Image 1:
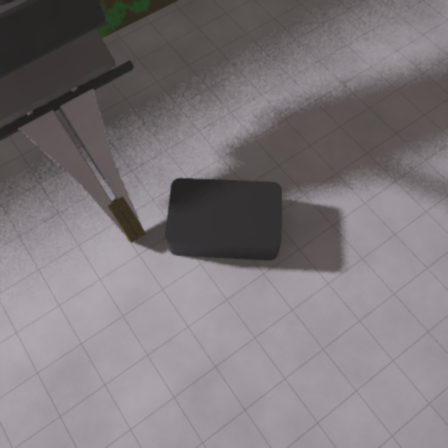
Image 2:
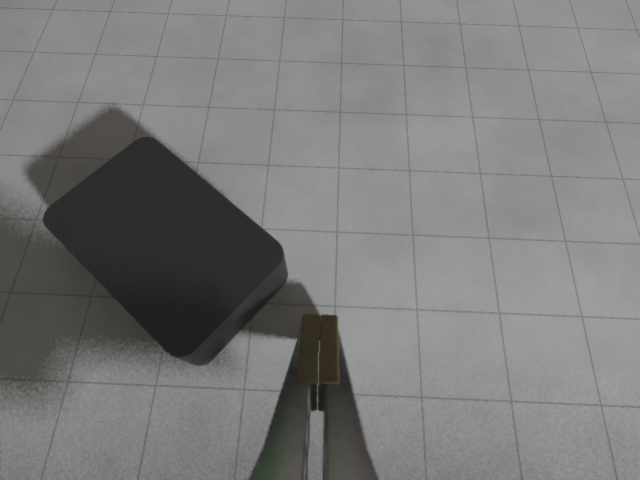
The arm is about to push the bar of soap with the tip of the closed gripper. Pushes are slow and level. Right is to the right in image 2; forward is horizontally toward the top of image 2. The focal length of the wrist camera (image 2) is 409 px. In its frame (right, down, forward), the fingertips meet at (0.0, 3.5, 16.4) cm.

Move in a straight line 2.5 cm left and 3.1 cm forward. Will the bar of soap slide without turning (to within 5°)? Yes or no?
No
